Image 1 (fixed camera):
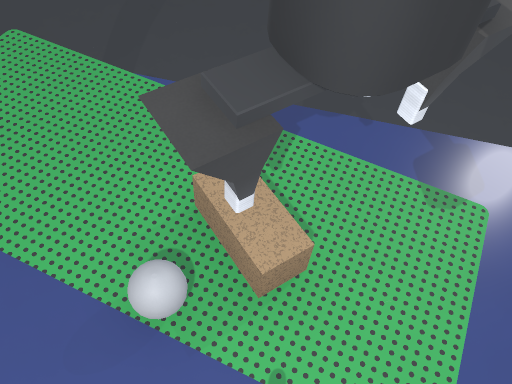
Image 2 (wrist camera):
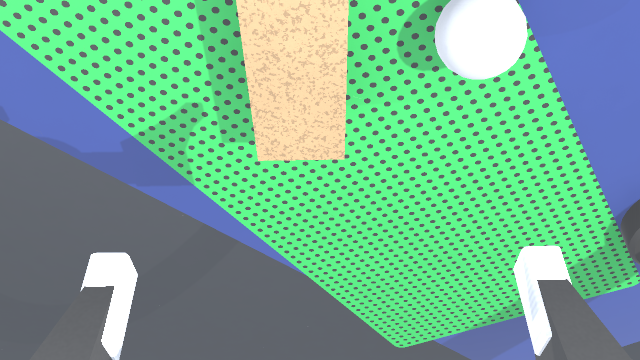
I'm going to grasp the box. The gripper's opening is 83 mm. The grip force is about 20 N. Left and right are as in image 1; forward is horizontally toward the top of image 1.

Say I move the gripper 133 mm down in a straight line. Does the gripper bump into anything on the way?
No.
